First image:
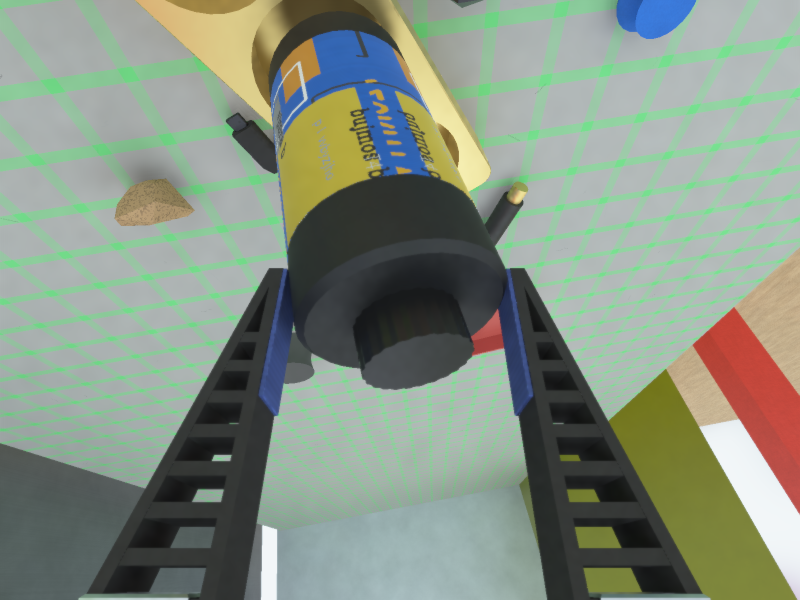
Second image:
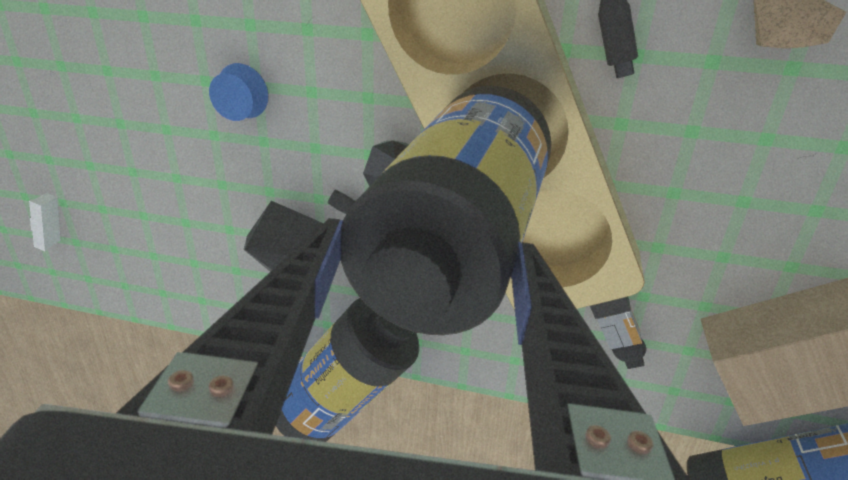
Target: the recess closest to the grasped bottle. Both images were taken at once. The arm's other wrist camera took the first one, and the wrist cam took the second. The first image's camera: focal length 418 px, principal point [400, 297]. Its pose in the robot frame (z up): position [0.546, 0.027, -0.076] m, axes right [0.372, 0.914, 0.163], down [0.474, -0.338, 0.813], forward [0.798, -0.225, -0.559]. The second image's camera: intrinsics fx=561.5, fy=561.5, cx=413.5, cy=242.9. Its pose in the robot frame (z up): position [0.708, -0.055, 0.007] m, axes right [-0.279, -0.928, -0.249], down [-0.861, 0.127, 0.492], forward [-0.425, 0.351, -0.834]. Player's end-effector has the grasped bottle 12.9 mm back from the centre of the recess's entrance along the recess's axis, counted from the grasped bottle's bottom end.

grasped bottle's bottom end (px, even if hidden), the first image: [339, 86]
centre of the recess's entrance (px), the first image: [325, 72]
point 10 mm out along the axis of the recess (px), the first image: [326, 85]
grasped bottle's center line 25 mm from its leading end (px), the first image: [349, 122]
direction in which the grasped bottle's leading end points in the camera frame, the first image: [-0.23, -0.80, 0.55]
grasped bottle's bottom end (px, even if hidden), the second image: [492, 143]
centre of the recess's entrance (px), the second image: [506, 134]
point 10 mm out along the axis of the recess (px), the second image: [503, 141]
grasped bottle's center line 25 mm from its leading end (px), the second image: [480, 162]
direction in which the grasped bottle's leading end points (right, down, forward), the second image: [0.31, -0.48, 0.82]
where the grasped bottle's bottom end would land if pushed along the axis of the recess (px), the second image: [495, 133]
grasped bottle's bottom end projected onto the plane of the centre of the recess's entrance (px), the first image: [336, 69]
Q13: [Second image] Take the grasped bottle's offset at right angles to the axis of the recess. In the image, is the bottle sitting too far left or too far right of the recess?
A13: Left
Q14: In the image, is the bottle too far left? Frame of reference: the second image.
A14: Yes
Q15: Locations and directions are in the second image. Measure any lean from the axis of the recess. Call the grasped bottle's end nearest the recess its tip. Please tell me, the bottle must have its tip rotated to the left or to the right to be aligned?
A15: To the left.
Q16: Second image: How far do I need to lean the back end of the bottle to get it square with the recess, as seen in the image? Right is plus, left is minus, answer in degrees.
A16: 4°
